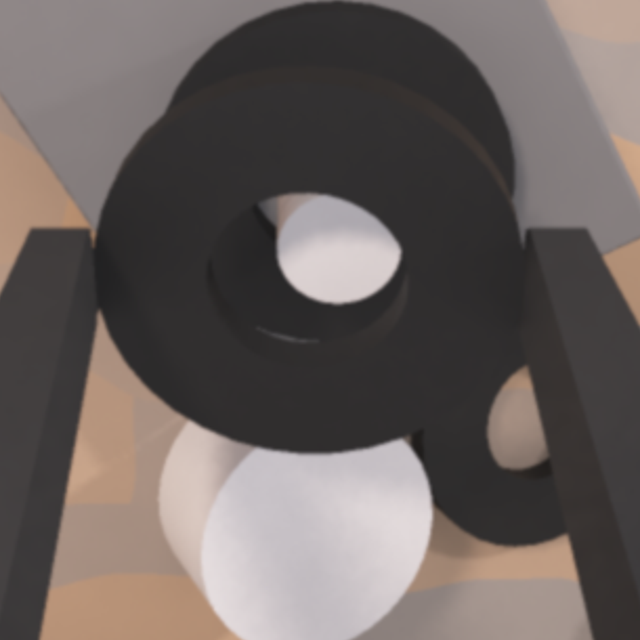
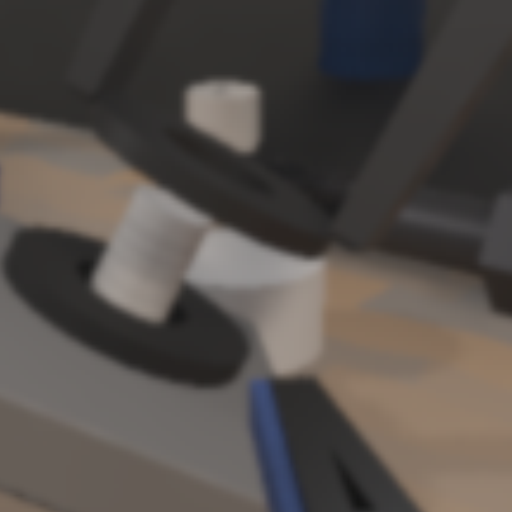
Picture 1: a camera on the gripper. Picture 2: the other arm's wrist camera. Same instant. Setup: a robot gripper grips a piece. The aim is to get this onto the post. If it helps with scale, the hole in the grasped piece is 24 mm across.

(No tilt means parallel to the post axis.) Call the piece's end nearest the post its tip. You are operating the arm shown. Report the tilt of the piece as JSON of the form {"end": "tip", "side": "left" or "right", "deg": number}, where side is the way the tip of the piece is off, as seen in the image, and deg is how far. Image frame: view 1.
{"end": "tip", "side": "right", "deg": 4}
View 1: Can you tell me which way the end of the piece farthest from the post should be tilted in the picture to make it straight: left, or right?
Right
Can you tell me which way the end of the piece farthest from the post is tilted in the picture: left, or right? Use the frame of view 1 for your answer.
Left
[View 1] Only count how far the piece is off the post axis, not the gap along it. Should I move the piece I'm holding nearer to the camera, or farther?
I should move it farther.
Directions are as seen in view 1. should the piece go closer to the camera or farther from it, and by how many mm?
farther from the camera, 2.2 mm
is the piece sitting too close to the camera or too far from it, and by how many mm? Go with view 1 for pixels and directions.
too close to the camera, 2.2 mm
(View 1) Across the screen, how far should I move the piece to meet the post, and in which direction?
3.9 mm to the right
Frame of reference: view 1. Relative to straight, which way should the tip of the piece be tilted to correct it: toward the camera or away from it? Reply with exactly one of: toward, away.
away
